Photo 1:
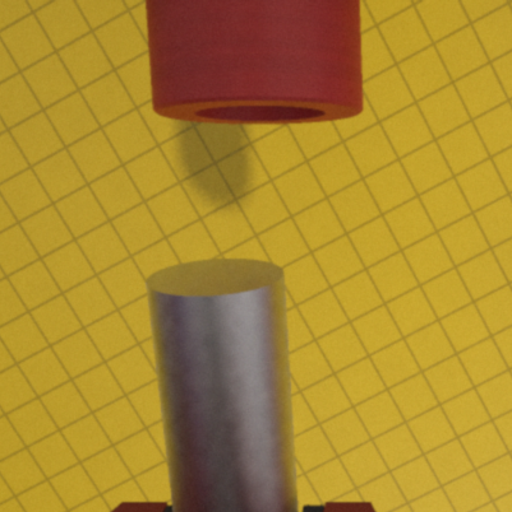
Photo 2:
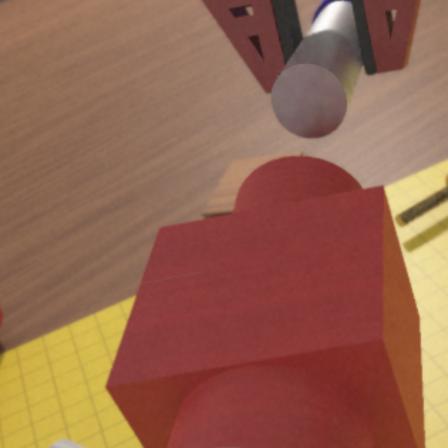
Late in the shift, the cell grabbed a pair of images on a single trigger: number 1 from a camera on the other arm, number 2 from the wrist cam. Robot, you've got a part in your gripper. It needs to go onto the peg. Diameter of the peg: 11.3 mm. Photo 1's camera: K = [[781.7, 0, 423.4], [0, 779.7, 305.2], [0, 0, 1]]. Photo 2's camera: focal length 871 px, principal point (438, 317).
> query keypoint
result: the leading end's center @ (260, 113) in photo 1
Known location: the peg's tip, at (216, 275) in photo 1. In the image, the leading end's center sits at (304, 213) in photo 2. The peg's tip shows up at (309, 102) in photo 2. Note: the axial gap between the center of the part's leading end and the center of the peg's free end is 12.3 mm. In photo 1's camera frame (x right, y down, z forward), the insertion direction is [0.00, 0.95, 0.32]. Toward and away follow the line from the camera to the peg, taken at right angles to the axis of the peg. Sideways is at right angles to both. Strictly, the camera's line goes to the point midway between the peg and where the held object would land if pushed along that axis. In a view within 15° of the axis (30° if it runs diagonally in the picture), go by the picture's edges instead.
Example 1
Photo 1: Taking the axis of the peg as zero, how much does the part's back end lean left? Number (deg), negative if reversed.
-1
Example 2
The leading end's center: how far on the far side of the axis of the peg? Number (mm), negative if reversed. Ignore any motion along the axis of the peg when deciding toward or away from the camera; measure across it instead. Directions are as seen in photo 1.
11.6
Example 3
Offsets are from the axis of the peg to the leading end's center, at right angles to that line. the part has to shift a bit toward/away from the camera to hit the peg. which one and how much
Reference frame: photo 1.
toward, 11.6 mm
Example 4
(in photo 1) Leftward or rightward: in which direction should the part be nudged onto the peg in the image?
Leftward
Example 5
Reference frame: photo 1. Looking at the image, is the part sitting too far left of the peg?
No
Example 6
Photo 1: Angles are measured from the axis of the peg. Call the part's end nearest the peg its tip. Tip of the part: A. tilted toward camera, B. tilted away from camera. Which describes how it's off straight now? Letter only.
A
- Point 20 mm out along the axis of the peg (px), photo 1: (194, 23)
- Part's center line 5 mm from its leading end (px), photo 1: (258, 59)
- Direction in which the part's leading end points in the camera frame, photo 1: [0.02, 0.99, 0.13]
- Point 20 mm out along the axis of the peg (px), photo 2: (286, 146)
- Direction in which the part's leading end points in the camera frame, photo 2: [-0.04, -0.65, 0.76]
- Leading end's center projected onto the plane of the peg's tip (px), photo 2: (315, 182)
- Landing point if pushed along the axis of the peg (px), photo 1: (269, 240)
